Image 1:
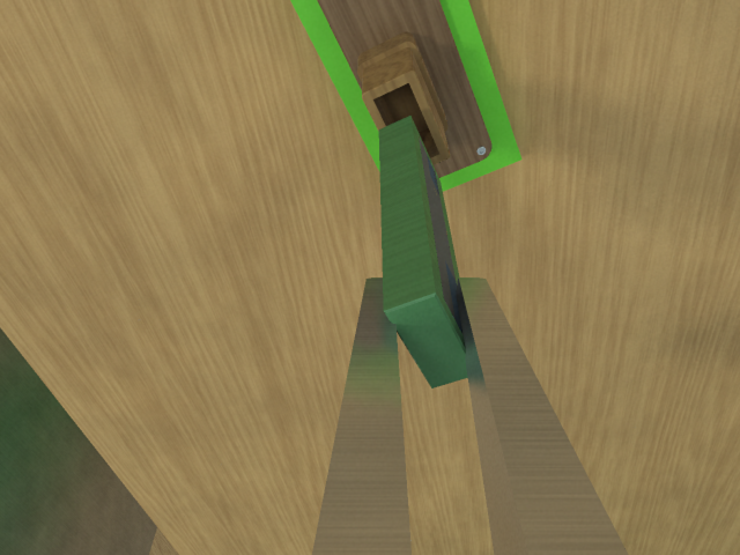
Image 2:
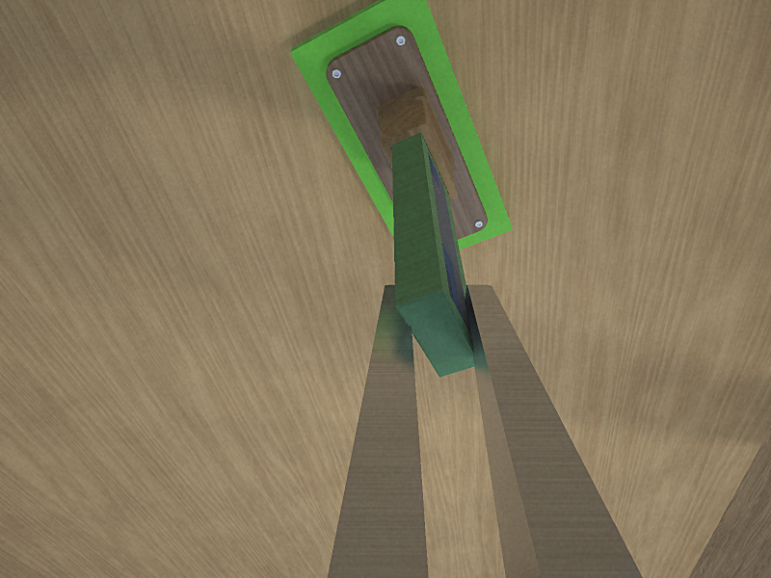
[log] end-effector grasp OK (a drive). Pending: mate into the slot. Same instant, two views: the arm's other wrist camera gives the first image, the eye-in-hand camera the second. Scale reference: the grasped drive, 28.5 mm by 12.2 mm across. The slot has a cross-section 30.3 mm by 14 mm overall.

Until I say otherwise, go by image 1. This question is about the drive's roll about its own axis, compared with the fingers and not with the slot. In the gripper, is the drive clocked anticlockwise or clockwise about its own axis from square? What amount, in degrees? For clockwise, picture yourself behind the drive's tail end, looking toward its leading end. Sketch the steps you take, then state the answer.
Across its leading end, its midline runs from [396, 161] to [424, 149]
Square in the fingers, that would run from [395, 155] to [426, 155]
So it's rolled about 26° anticlockwise
Final answer: Anticlockwise, 26 degrees

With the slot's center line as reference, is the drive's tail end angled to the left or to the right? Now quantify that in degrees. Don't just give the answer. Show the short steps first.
Leading end at [410, 155]
50 mm back along its center line: [420, 233]
If it were straight, that would be at [420, 233]
The difference has a component of 0.3 px to the left
At about 3.43 px/mm, that's 0.3 / 3.43 = 0.1 mm
Its tail end leans asin(0.1 / 50) = 0° that way
Final answer: 0 degrees

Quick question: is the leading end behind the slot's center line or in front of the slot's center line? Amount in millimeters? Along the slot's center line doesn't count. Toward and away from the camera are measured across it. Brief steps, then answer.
Image 1: leading end at [410, 155], slot at [407, 127]
Image 2: leading end at [420, 169], slot at [420, 171]
Let g be the gap along the axis, d the offset away from image 1's camera, and s the offset to the right in image 1
s ≈ -0.2 mm
In image 1 it looks 10.0 mm out along the axis: 0.41 g + 0.91 d = 10.0
In image 2 it looks -0.9 mm out along the axis: 0.44 g - 0.9 d + 0.01 s = -0.9
Solving: g = 10.6 mm, d = 6.2 mm
Final answer: Behind, 6.2 mm

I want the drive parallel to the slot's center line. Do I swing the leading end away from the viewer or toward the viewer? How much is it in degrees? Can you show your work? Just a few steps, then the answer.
Leading end at [410, 155]
50 mm back along its center line: [420, 233]
If it were straight, that would be at [420, 233]
The difference has a component of 0.3 px toward the viewer
At about 2.82 px/mm, that's 0.3 / 2.82 = 0.1 mm
Its tail end leans asin(0.1 / 50) = 0° that way
Final answer: 0 degrees
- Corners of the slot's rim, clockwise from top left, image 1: [373, 99], [408, 82], [439, 154], [406, 168]
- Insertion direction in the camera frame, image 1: [0.00, -0.63, 0.78]
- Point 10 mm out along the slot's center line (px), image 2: [421, 182]
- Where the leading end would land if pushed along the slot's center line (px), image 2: [419, 158]
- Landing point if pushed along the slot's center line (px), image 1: [408, 143]
